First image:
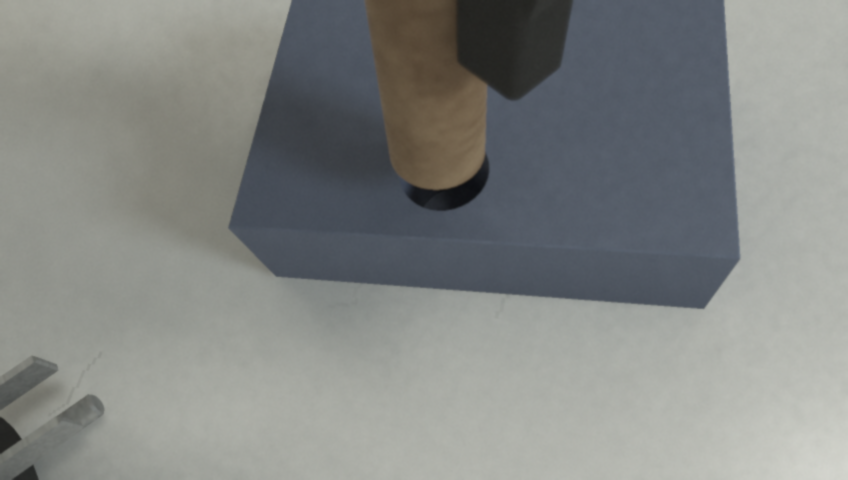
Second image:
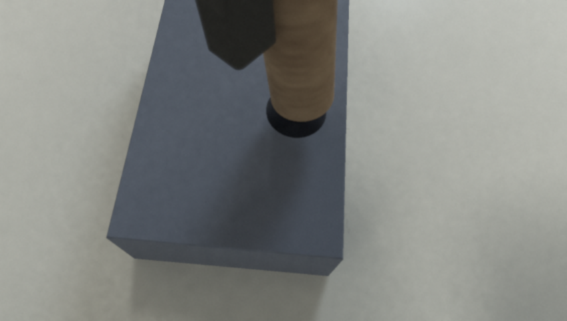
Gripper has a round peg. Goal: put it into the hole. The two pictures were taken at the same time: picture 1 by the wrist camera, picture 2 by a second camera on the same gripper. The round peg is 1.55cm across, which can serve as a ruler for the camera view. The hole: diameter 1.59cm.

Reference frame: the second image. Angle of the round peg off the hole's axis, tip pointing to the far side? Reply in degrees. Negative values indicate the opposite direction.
-4.0
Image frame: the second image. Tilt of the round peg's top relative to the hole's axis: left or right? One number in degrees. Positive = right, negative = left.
-7.9
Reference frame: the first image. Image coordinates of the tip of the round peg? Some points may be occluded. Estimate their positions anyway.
(437, 158)
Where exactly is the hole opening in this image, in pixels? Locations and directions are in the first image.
(443, 170)
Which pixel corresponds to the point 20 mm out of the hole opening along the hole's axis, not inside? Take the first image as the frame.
(426, 101)
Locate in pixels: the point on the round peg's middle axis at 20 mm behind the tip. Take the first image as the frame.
(431, 68)
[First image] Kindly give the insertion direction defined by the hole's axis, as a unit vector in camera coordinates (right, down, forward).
[0.16, 0.41, 0.90]
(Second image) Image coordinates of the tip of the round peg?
(302, 99)
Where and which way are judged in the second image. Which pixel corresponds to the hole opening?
(296, 110)
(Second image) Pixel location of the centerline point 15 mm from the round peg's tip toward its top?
(299, 58)
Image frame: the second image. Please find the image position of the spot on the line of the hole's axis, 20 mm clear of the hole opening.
(302, 64)
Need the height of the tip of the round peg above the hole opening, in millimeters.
5.9
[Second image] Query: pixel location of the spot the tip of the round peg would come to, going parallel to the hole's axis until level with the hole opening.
(300, 111)
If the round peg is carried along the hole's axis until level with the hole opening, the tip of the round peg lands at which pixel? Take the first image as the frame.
(442, 176)
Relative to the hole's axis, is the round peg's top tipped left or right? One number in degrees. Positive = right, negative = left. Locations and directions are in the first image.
+6.7
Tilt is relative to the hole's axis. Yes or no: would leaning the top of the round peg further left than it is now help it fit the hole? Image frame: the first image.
yes
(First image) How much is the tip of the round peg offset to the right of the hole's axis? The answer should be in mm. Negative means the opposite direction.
-0.5
